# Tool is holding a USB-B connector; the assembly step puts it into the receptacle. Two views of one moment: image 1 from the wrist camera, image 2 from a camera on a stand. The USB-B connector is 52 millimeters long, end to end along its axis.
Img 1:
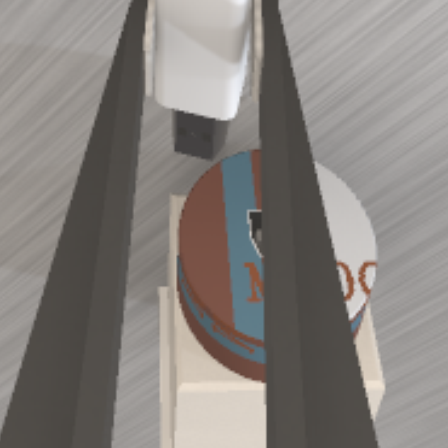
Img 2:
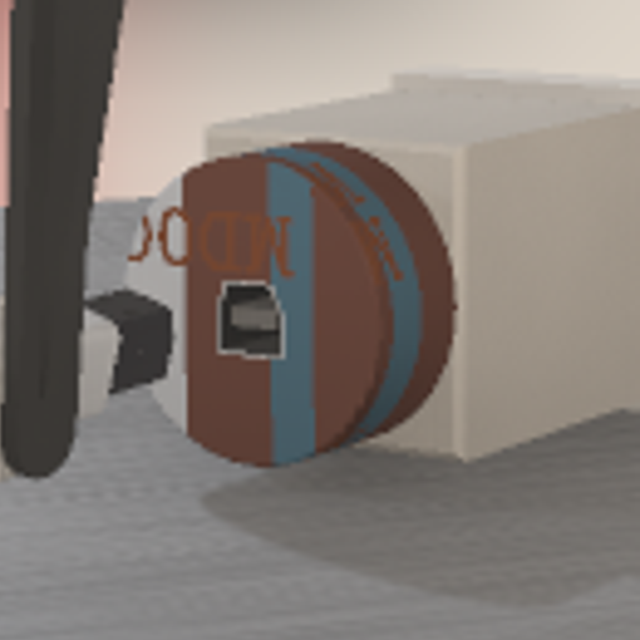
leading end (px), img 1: [198, 136]
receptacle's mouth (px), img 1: [275, 232]
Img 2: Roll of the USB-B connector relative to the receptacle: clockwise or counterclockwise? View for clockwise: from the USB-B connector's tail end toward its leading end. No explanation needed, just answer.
clockwise
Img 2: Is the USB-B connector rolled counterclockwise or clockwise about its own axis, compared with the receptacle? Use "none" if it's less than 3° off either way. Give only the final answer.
clockwise
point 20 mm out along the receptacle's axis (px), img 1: [285, 170]
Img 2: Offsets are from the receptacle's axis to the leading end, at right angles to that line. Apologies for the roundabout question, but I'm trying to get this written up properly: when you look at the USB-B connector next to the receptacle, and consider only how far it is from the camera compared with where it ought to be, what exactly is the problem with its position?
It's too close to the camera
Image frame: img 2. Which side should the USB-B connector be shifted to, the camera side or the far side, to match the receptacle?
The far side, 16.8 mm.
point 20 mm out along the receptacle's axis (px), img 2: [142, 347]
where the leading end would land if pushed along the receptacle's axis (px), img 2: [363, 273]
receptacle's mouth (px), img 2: [249, 319]
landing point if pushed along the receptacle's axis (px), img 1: [190, 270]
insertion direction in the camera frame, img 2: [0.58, -0.10, 0.81]
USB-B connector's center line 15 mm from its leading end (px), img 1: [201, 72]
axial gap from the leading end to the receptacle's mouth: 40.3 mm
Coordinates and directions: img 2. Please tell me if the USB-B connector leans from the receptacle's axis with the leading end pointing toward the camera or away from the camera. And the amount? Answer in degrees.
0°
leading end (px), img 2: [143, 330]
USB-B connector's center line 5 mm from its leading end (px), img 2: [113, 339]
